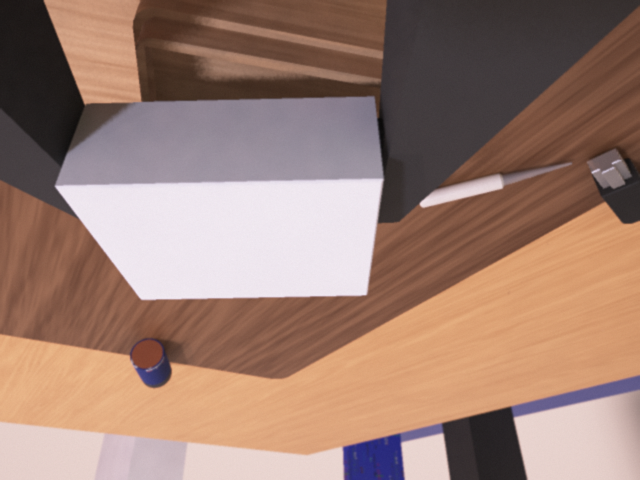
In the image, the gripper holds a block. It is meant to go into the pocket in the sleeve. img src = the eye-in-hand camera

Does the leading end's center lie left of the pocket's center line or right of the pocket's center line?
Left
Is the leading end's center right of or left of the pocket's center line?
Left
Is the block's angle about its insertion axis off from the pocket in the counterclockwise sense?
Yes.
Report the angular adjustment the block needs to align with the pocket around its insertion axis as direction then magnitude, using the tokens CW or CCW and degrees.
CW 14
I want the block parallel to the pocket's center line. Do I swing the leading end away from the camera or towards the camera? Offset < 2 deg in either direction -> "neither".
neither
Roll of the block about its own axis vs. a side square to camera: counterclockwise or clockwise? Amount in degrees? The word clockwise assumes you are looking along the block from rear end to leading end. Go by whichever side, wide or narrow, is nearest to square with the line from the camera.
12 deg counterclockwise
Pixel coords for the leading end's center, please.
(246, 173)
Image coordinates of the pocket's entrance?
(275, 148)
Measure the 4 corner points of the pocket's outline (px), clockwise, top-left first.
(144, 46), (421, 95), (361, 215), (158, 190)
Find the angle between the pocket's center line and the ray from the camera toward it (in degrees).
46
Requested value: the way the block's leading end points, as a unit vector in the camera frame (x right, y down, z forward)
[-0.01, -0.84, 0.55]
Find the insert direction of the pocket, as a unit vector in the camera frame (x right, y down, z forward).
[-0.01, -0.84, 0.55]
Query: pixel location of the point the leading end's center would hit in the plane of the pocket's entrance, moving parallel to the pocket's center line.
(249, 144)
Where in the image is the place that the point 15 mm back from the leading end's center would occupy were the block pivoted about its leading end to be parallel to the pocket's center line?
(242, 222)
